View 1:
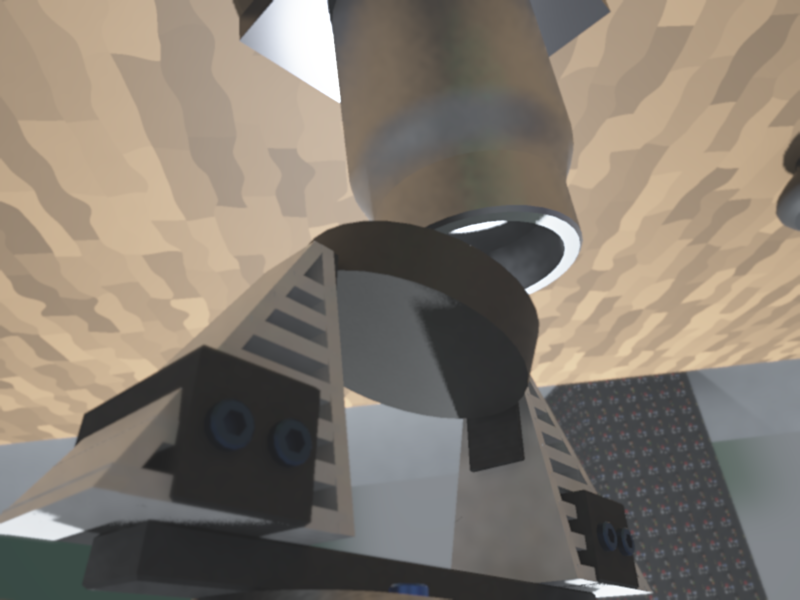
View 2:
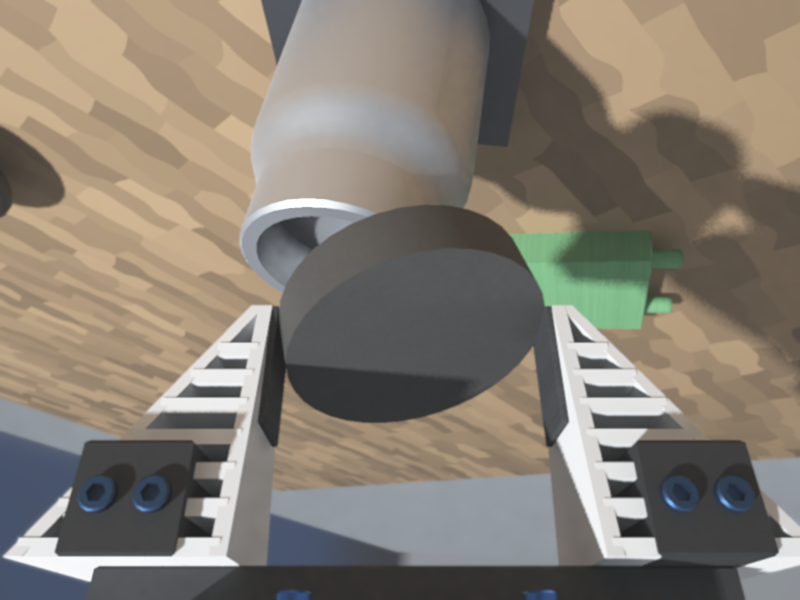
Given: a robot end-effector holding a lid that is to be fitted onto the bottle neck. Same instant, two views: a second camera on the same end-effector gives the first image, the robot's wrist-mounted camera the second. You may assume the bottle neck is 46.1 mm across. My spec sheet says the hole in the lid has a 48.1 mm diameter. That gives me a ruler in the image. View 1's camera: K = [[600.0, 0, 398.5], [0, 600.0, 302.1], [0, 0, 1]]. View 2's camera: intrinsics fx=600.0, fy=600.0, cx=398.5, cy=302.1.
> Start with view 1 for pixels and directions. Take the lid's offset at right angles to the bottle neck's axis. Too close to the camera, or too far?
Too close.

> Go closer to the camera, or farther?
Farther.

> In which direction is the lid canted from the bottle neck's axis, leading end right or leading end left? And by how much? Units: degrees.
23° right

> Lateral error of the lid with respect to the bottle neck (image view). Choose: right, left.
Left

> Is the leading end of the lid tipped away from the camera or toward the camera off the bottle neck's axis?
Away
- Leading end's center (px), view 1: (415, 306)
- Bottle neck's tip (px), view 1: (482, 268)
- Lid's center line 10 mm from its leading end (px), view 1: (401, 346)
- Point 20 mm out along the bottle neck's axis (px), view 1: (499, 348)
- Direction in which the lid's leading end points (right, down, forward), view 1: [0.30, -0.79, 0.54]
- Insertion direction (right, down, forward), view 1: [-0.13, -0.89, 0.44]
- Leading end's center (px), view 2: (404, 303)
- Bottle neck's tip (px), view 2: (337, 268)
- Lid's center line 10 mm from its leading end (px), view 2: (416, 340)
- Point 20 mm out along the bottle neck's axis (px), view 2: (318, 346)
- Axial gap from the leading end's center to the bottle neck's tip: 11.3 mm
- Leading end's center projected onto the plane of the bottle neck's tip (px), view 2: (412, 258)
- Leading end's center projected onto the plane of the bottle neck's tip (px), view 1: (407, 260)

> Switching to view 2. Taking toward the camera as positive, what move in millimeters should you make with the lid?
-10.3 mm

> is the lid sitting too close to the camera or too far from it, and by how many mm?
too close to the camera, 10.3 mm
